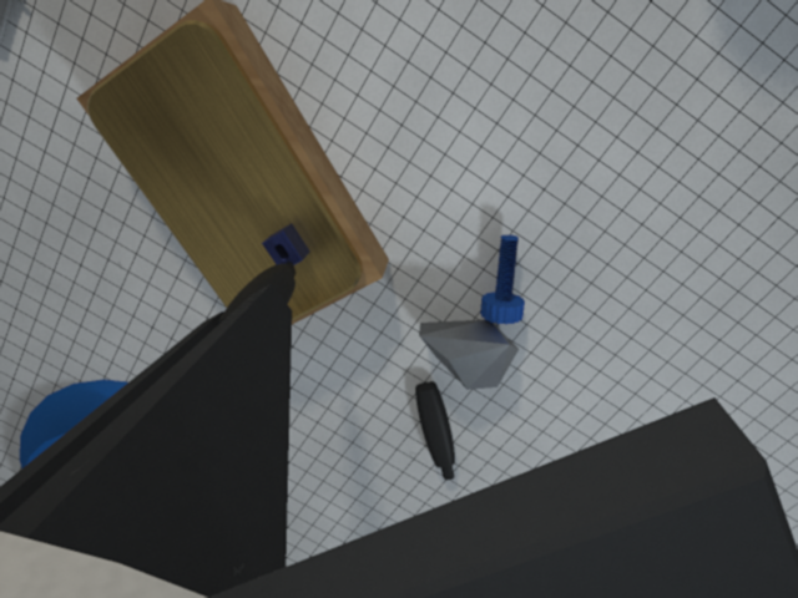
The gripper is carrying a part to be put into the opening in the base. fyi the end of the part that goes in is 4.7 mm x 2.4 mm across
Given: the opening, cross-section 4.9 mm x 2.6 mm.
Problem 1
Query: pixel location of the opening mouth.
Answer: (281, 252)

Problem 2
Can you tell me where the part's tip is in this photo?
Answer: (291, 268)

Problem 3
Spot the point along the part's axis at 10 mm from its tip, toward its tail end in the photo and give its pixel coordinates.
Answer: (280, 280)

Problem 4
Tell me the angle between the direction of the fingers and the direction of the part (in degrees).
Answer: 8 degrees

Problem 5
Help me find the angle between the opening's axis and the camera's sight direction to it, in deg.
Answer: 25 degrees

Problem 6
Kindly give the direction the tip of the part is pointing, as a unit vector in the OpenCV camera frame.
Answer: [0.10, -0.38, 0.92]

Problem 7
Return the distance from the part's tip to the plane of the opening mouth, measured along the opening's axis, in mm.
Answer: 0.8 mm

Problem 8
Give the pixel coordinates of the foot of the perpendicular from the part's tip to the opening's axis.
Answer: (280, 253)

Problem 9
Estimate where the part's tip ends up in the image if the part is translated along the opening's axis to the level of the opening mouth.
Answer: (292, 267)

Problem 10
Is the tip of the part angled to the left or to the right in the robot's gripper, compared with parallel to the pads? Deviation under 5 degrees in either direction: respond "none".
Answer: none

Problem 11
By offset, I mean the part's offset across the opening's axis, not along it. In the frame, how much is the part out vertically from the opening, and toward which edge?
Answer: 4.5 mm, toward the bottom edge

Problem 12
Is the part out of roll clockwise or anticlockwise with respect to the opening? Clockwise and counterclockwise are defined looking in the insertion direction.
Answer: clockwise

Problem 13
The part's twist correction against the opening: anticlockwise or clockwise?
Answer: The twist correction is anticlockwise.

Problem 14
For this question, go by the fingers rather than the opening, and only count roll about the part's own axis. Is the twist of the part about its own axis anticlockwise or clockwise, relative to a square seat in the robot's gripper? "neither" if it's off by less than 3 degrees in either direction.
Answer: clockwise

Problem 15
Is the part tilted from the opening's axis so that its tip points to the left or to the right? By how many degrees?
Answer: 0 degrees
